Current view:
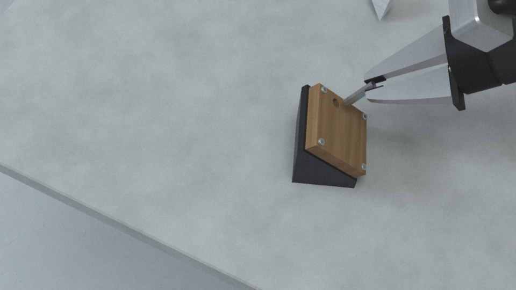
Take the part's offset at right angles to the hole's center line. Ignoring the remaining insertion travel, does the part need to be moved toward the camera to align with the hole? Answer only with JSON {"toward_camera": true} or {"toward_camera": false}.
{"toward_camera": true}

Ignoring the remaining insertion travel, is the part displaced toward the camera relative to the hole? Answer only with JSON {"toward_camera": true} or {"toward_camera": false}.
{"toward_camera": false}

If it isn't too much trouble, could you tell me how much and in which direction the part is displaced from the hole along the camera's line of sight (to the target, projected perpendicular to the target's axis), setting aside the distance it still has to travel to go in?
3.6 mm away from the camera

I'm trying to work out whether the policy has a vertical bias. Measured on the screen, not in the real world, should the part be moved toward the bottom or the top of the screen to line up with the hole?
Top

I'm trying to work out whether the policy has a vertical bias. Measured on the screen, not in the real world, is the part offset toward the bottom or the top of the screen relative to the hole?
Bottom

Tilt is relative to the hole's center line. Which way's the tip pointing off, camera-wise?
Toward the camera.

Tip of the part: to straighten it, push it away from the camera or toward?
Away

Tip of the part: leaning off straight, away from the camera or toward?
Toward

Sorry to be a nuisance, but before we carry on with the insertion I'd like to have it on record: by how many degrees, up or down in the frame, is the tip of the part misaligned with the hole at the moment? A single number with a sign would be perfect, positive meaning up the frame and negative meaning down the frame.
-9.6°

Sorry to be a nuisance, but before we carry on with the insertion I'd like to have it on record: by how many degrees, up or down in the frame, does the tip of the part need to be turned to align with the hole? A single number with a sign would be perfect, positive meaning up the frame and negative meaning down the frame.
+9.6°

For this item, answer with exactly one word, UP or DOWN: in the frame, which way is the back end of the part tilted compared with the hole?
UP
